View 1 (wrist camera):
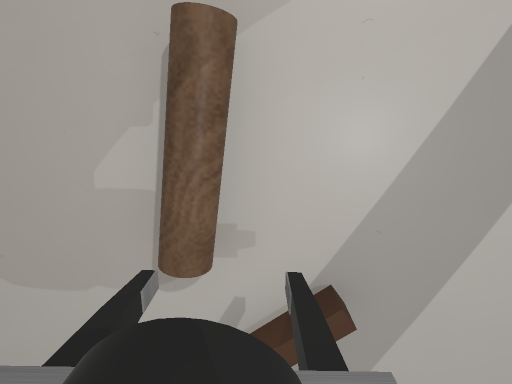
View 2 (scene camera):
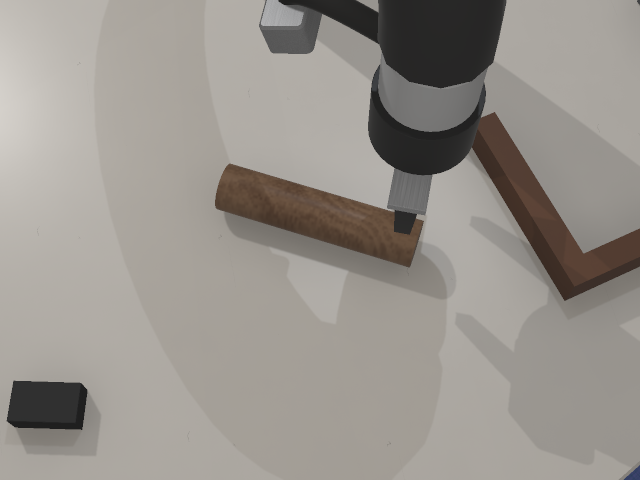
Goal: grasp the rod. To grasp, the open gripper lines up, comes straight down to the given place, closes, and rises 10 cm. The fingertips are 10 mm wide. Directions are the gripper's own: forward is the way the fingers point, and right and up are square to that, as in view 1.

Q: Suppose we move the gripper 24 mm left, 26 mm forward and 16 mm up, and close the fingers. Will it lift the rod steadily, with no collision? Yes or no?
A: No

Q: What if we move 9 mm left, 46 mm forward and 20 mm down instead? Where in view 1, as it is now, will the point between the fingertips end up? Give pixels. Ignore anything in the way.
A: (217, 269)

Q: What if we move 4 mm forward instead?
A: (222, 275)

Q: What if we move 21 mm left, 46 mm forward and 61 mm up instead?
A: (194, 147)

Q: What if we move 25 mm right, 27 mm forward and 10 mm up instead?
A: (270, 240)

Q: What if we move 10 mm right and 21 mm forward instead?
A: (243, 260)

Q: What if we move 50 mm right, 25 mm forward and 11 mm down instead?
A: (312, 274)

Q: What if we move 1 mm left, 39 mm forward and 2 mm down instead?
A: (227, 248)

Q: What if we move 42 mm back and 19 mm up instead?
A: (204, 298)
